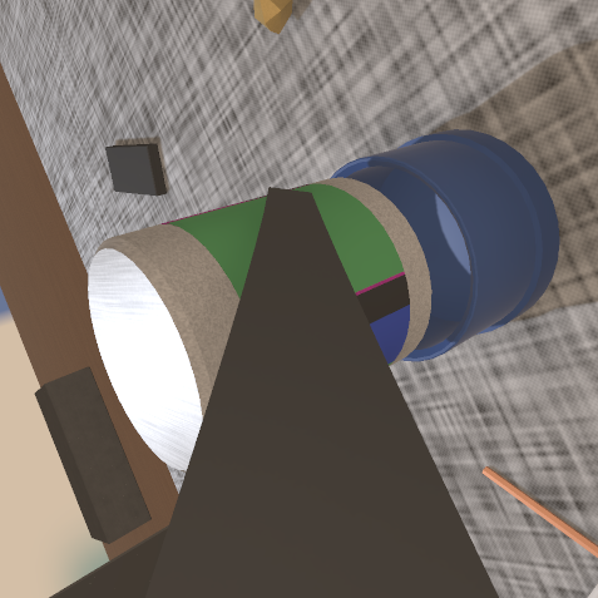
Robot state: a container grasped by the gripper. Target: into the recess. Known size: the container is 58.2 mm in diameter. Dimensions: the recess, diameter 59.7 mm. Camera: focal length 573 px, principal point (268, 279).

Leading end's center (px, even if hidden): (355, 272)
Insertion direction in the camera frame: [0.78, -0.29, 0.56]

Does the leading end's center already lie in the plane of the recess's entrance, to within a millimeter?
No

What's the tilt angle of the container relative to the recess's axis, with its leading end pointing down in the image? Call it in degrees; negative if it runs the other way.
0
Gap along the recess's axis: 11.6 mm
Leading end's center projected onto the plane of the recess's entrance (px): (381, 261)
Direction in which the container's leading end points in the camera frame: [0.78, -0.29, 0.56]
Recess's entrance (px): (382, 262)

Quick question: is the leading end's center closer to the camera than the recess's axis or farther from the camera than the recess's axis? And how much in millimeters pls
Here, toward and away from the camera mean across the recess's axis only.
0.4 mm farther
